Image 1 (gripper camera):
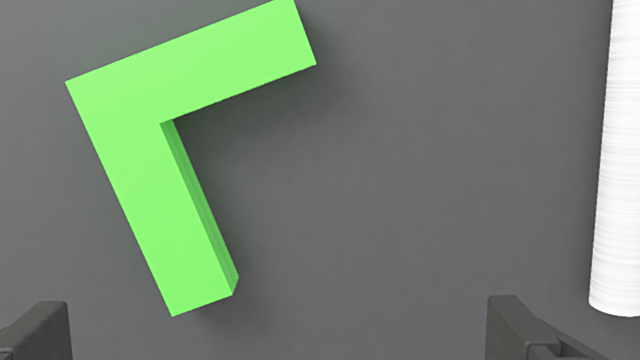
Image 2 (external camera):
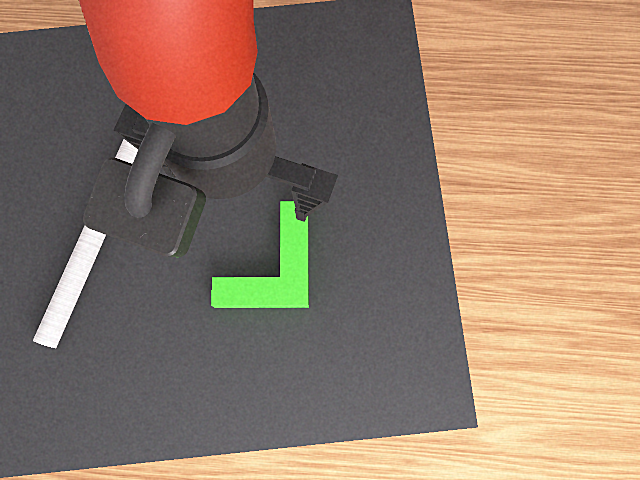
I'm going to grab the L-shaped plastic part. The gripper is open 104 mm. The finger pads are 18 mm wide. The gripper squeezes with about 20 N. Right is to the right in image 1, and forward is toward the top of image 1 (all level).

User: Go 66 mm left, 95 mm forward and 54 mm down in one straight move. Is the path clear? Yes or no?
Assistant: Yes
